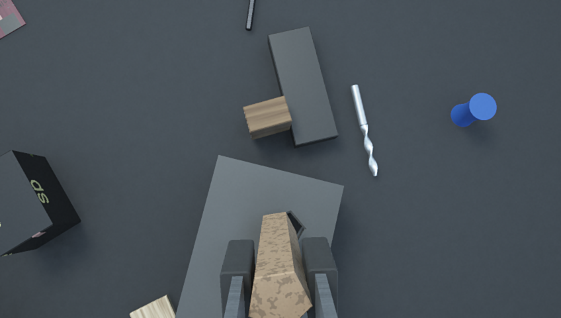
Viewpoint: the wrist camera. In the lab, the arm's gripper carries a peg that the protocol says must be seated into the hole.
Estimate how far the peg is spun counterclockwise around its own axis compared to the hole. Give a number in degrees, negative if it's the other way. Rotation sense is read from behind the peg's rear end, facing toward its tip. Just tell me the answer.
-13
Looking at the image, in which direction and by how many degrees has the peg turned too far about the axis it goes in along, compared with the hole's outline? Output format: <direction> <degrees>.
clockwise 13
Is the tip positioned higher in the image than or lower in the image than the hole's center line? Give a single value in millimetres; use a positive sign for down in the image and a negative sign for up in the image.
-2.1
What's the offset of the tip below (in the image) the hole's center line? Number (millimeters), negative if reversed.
-2.1
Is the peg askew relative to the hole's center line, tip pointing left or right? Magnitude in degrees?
right, 1°
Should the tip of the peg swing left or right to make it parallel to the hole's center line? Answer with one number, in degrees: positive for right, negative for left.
-1
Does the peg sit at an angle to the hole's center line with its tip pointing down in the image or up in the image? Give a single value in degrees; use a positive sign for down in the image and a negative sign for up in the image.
-10
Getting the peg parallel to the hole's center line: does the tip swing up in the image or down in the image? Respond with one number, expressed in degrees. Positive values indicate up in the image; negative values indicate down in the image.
-10
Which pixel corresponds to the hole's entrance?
[286, 230]
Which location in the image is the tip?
[276, 228]
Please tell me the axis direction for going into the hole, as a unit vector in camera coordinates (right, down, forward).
[-0.03, 0.13, 0.99]
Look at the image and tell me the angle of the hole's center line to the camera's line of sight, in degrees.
5°
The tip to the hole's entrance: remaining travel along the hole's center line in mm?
Can't tell exactly when looking along the axis: probably 3 to 25 mm. A side view would help.
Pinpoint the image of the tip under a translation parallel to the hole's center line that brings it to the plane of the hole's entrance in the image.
[276, 227]
